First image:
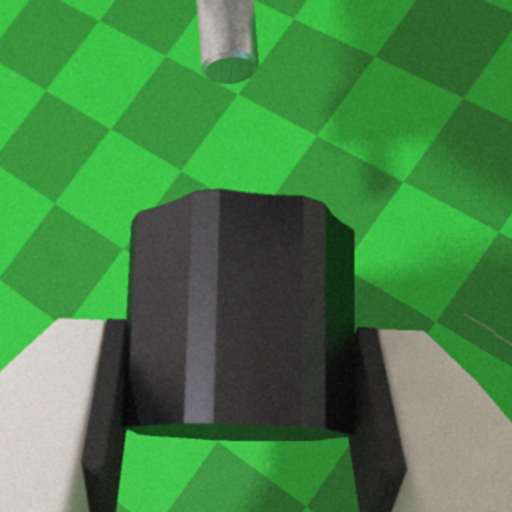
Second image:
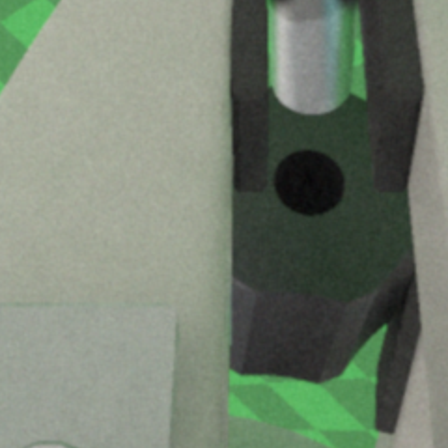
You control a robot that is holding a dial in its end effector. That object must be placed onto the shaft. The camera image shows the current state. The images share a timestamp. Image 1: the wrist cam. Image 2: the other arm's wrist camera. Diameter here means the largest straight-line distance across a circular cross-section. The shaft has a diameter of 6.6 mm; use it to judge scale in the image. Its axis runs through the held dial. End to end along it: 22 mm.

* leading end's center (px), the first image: (241, 232)
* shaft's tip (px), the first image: (230, 71)
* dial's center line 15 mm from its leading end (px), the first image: (238, 366)
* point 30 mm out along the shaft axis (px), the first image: (249, 330)
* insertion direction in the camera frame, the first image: [-0.07, -0.99, 0.13]
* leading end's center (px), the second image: (309, 182)
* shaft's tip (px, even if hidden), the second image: (311, 80)
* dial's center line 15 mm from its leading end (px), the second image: (293, 246)
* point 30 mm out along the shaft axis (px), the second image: (308, 229)
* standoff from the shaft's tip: 19 mm
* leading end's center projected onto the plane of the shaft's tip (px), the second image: (311, 80)
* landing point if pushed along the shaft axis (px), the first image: (229, 71)
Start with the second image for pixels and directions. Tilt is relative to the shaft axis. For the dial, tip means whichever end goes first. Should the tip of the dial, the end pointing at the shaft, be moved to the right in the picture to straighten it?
No
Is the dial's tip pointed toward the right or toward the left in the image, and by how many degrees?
Toward the right, 6°
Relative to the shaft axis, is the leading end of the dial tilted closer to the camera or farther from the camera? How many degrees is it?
1° farther
